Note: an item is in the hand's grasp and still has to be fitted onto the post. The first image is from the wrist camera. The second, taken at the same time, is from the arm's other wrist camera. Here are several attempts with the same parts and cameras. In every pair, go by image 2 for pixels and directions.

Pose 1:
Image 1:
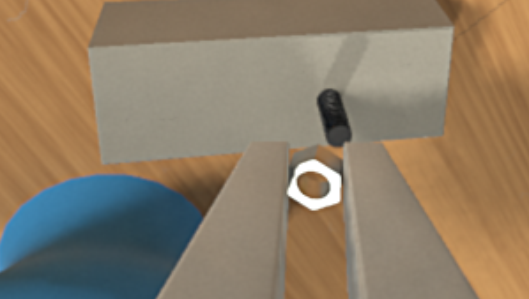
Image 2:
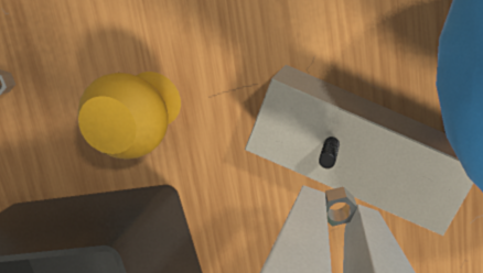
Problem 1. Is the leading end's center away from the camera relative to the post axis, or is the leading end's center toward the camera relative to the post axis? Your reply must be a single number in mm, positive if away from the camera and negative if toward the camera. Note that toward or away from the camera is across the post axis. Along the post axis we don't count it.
5.0

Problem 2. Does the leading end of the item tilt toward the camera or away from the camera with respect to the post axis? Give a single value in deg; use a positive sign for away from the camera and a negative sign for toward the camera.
-4

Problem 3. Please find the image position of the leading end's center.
[336, 200]

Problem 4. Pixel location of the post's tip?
[326, 161]

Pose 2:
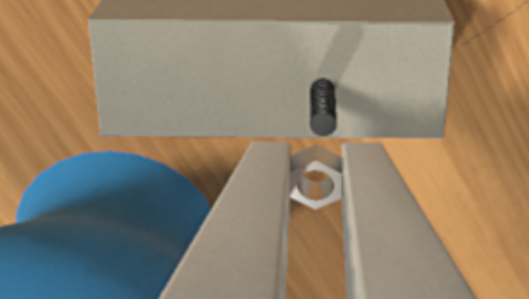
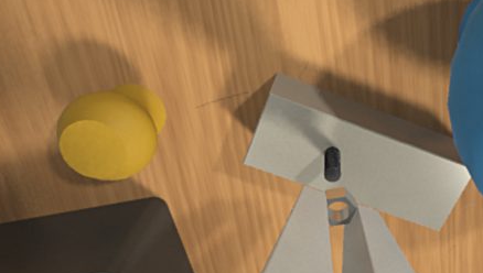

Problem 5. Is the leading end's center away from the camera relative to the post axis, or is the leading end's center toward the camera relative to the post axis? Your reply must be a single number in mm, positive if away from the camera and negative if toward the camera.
0.4

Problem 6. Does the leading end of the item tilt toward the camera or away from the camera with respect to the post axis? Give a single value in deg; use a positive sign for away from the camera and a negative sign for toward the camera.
0

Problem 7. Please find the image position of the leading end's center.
[337, 200]

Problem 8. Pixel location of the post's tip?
[332, 175]

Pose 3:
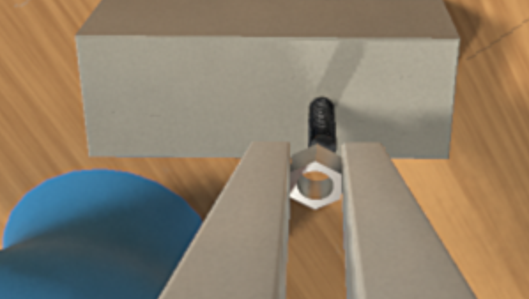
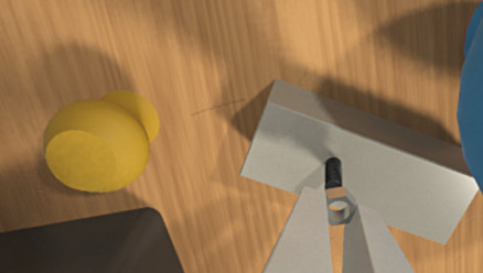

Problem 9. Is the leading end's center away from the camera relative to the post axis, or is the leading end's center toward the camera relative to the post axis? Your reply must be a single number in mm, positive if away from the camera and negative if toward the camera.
0.5

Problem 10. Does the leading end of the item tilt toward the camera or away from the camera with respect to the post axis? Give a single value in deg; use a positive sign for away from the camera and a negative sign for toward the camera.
1

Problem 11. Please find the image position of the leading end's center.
[337, 200]

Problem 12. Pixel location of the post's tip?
[333, 188]
